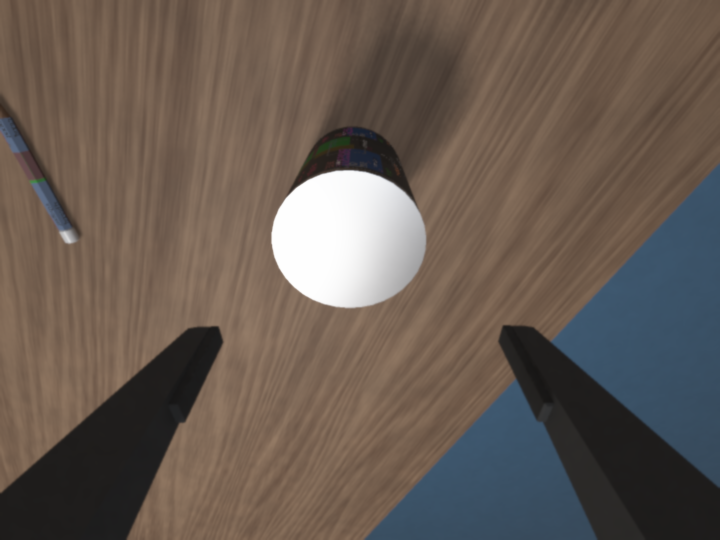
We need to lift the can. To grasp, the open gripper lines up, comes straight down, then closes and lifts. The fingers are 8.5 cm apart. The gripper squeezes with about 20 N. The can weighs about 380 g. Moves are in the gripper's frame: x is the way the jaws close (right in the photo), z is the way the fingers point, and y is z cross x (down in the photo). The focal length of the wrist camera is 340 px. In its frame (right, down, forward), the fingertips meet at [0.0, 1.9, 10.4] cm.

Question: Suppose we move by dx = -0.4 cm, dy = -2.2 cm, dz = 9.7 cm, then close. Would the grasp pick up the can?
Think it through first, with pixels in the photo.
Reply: Open fingertips: [268, 170] and [434, 169]
Their height above the table: 8.1 cm
Way in: clear.
The fingers overlap it by 2.9 cm from their tips.
They meet a corner or a slope.
That's too steep for friction to hold.
Answer: No
